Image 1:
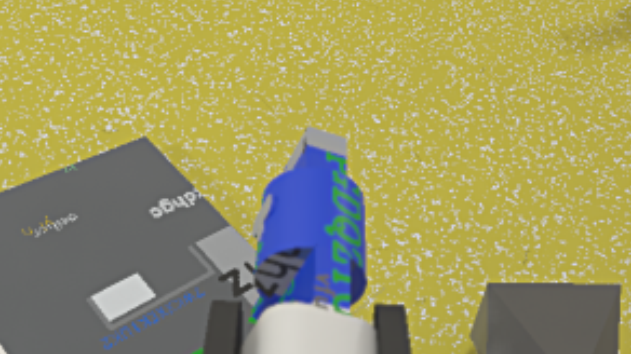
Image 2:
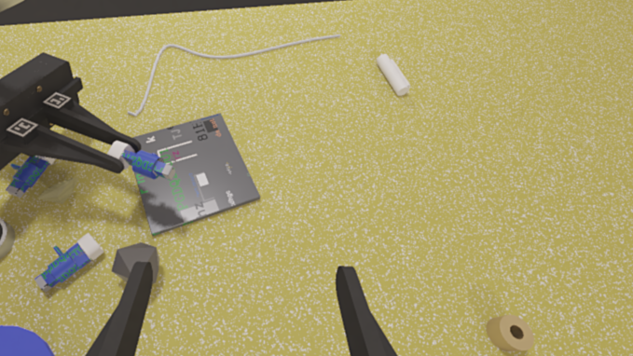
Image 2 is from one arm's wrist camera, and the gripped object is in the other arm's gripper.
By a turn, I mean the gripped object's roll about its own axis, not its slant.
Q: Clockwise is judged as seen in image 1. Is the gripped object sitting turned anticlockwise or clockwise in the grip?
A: clockwise
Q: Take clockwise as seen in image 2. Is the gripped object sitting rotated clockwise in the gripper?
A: no
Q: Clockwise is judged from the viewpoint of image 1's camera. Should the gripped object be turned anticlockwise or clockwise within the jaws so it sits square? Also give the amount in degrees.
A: 21° anticlockwise
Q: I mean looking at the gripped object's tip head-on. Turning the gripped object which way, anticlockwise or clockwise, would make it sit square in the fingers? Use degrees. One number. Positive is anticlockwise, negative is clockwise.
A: -21
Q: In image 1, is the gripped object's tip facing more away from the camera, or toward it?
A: away
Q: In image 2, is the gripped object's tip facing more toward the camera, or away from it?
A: toward
